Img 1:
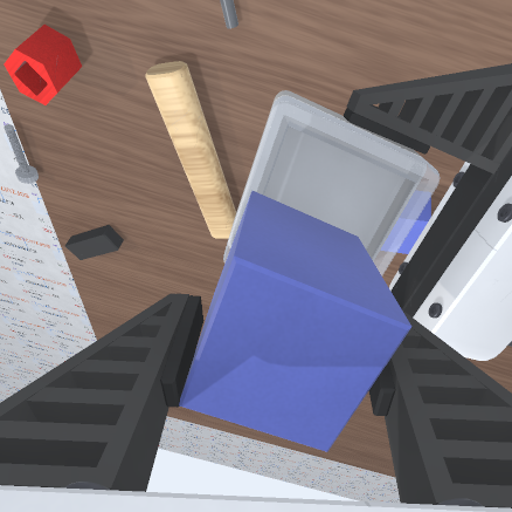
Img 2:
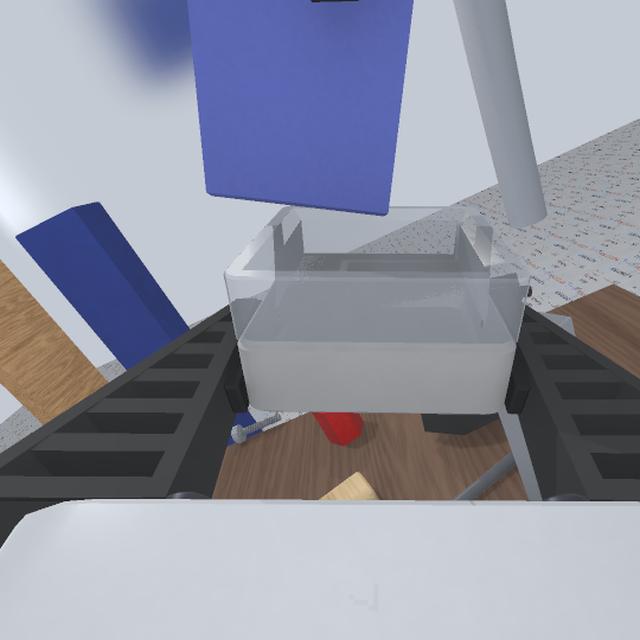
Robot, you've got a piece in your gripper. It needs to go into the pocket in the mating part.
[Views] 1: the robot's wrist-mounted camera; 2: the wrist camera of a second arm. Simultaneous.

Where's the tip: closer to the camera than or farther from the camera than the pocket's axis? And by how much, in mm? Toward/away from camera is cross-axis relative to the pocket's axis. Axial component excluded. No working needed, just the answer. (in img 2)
7.4 mm farther
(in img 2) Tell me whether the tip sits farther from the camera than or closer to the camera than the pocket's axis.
Farther
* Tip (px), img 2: (313, 191)
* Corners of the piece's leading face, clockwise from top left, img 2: (211, 196), (260, 172), (386, 187), (384, 216)
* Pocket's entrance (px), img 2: (378, 232)
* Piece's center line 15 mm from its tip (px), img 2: (315, 94)
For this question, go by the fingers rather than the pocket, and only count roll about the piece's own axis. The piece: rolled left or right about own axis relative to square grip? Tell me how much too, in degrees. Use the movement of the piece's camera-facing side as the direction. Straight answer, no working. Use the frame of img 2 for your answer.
21° left
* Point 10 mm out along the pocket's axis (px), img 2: (378, 171)
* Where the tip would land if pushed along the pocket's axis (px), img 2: (315, 222)
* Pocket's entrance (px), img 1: (324, 223)
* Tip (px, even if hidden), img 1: (283, 265)
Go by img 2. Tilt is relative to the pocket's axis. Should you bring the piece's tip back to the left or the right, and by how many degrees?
The right, 6°
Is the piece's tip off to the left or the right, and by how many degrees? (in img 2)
The left, 6°
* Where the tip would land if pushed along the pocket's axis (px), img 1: (283, 255)
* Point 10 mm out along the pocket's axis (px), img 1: (327, 238)
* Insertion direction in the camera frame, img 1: [0.02, -0.60, 0.80]
